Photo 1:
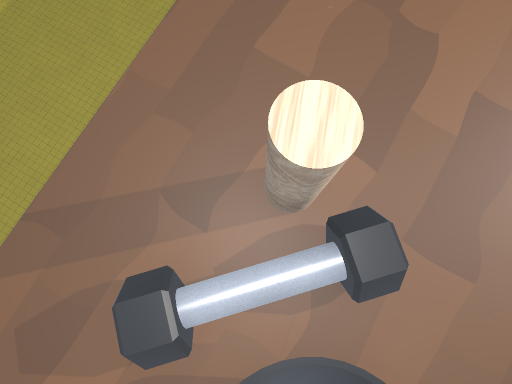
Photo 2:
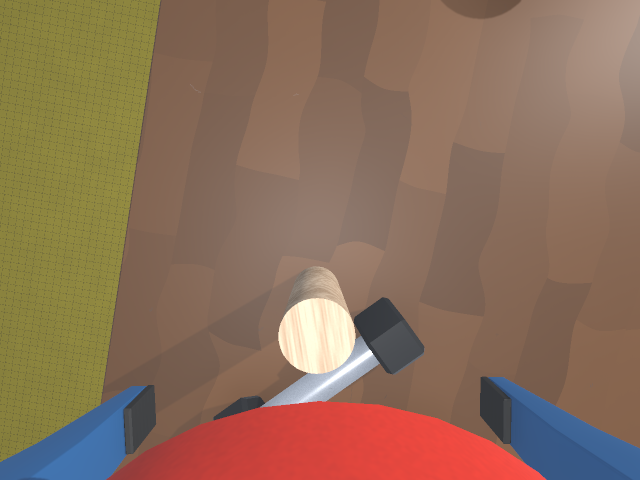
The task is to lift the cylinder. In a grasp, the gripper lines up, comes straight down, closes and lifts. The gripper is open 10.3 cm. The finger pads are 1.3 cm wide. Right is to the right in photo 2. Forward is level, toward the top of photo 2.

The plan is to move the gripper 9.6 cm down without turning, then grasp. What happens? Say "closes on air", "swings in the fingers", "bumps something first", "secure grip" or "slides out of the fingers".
secure grip

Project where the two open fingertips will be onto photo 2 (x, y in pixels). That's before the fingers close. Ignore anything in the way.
(232, 316) and (402, 312)
